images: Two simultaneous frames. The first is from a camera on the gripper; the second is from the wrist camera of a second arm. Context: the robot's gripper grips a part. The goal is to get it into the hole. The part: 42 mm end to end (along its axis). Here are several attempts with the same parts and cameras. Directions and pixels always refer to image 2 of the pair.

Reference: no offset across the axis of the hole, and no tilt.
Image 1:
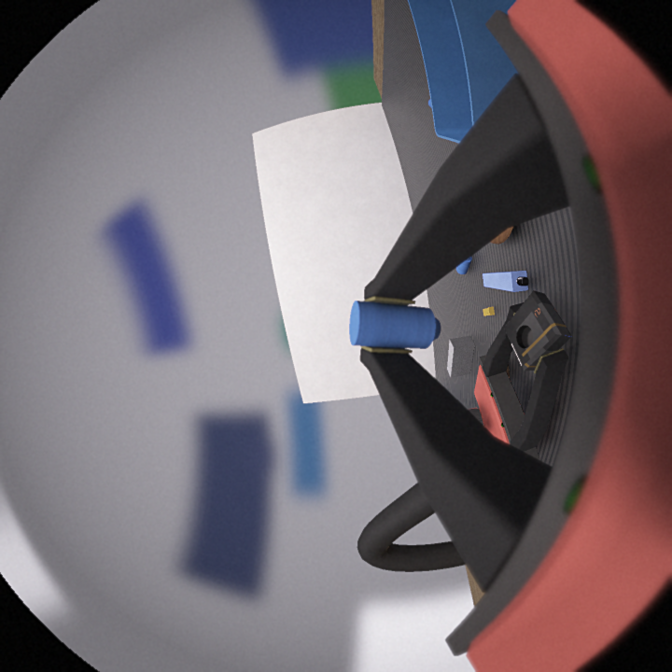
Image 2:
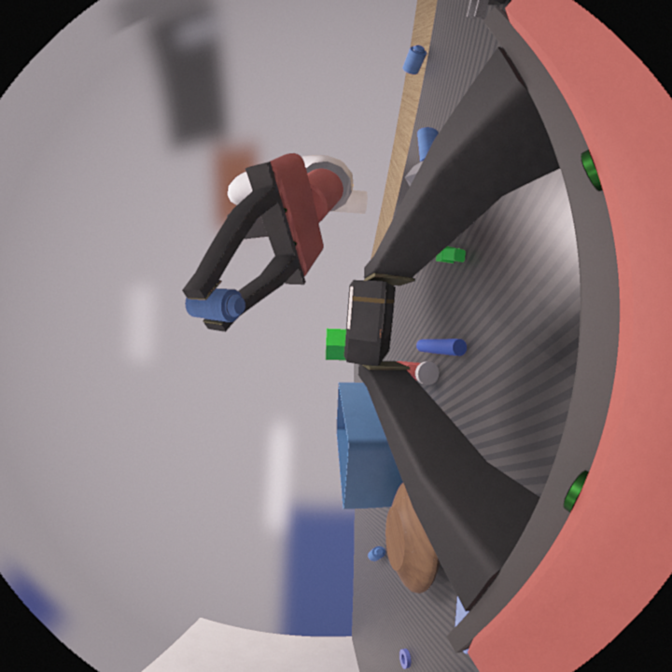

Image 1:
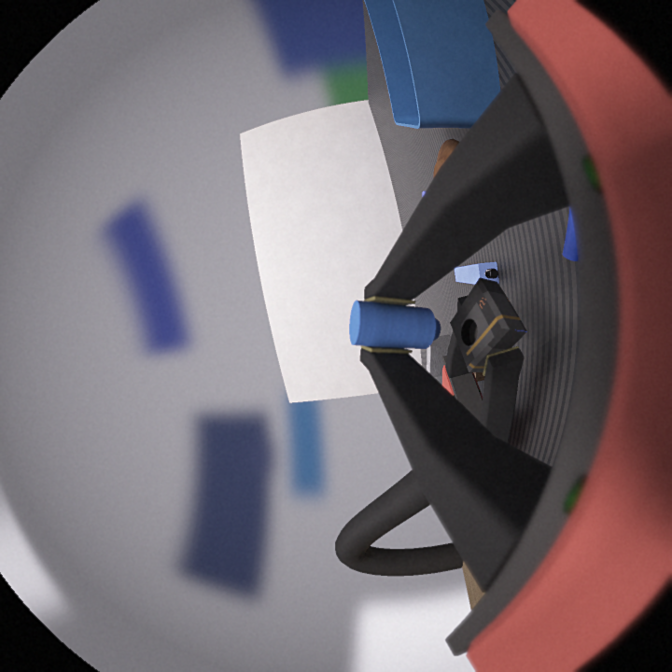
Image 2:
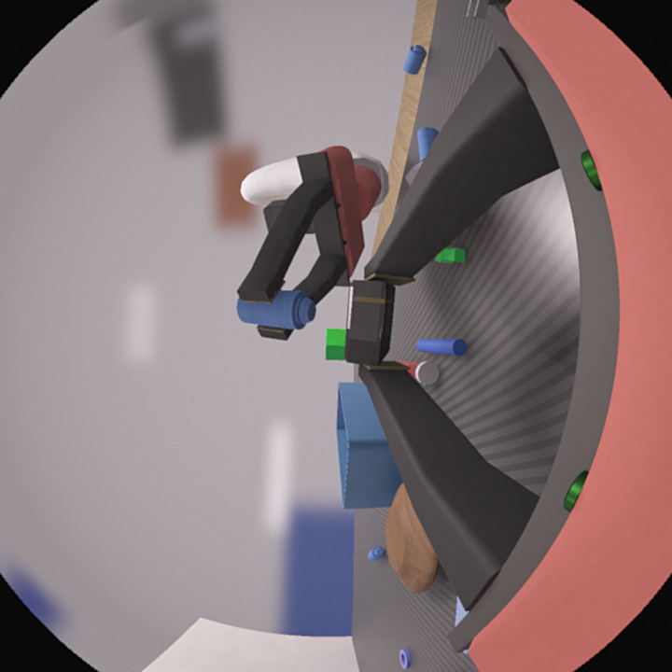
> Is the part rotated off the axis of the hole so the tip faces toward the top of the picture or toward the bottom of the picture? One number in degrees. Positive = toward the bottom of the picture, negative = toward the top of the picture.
0
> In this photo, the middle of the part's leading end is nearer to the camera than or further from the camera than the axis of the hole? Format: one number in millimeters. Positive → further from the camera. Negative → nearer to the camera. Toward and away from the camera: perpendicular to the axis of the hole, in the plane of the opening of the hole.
0.3
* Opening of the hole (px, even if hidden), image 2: (354, 316)

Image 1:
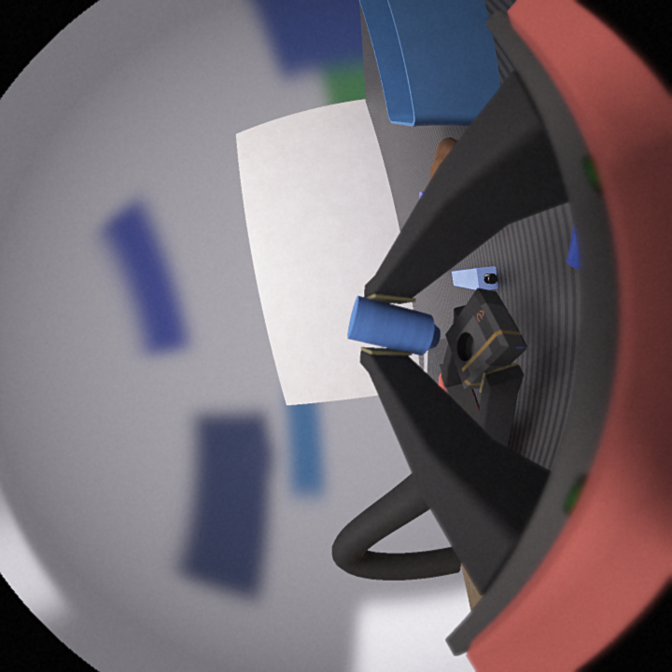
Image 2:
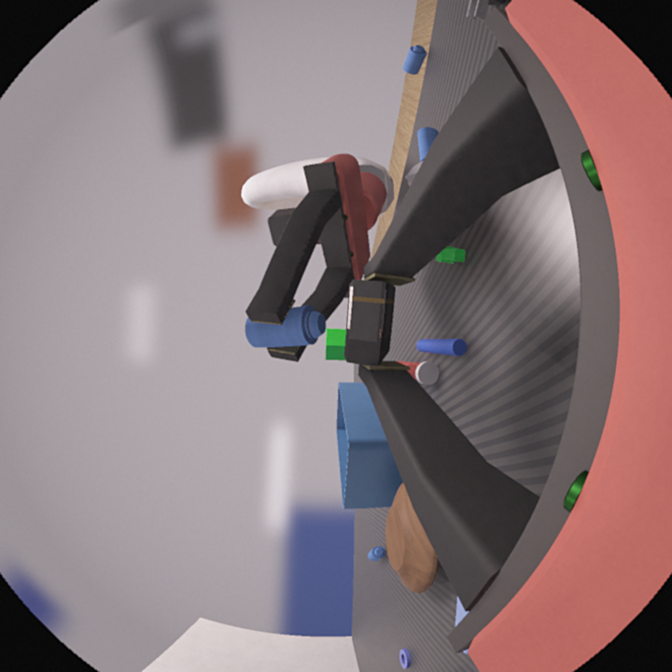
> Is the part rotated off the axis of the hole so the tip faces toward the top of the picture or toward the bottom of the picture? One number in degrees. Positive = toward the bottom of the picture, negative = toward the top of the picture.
-11
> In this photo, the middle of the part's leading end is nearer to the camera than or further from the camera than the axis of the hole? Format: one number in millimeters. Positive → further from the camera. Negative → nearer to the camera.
-0.2
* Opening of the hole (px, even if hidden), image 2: (354, 316)

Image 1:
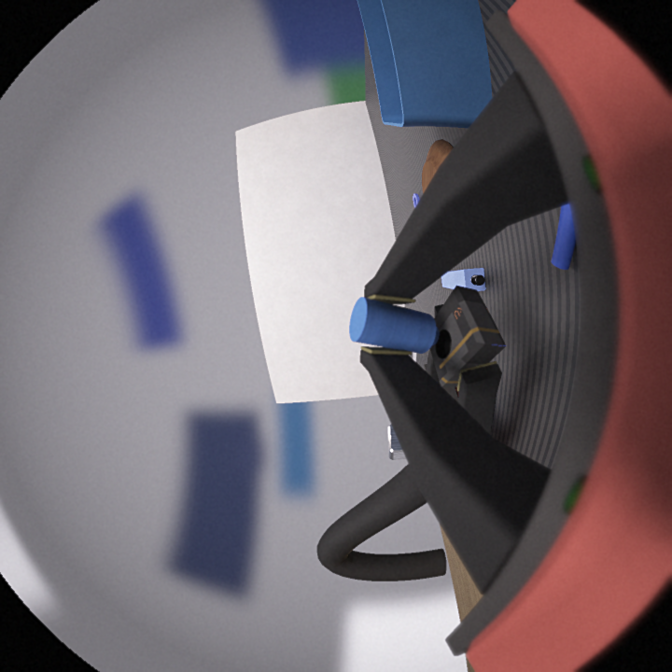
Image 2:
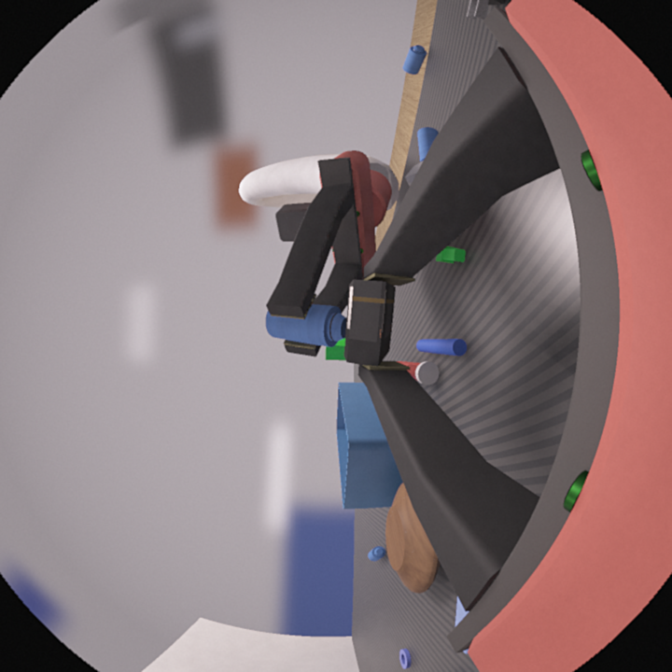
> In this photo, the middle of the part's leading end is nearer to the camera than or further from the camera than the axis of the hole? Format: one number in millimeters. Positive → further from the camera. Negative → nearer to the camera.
-0.5
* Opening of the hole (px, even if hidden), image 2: (354, 316)

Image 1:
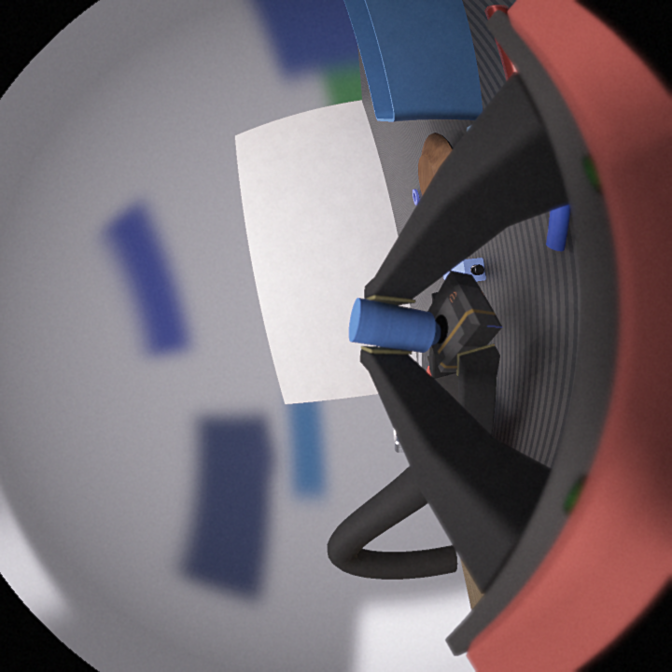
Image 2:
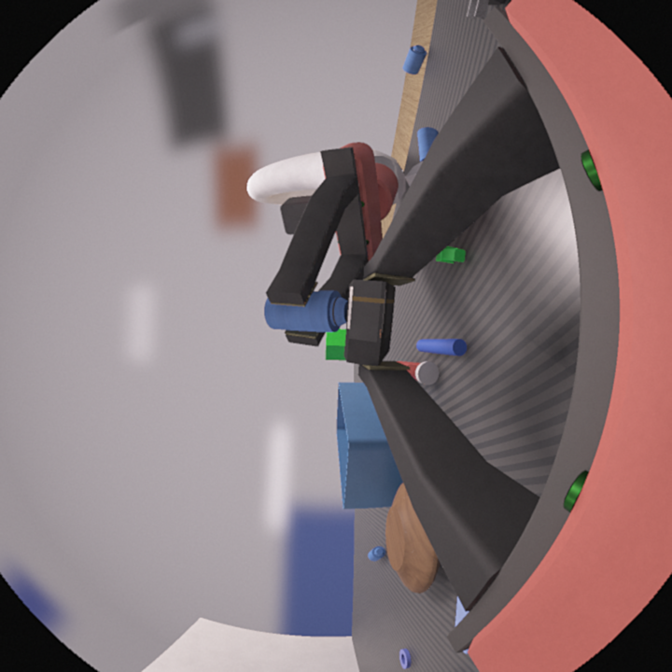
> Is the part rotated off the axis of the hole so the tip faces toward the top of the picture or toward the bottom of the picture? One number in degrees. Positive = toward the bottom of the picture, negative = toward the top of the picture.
-4
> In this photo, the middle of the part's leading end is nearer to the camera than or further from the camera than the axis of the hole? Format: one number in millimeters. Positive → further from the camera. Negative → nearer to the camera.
-1.8
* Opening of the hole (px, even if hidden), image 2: (354, 316)
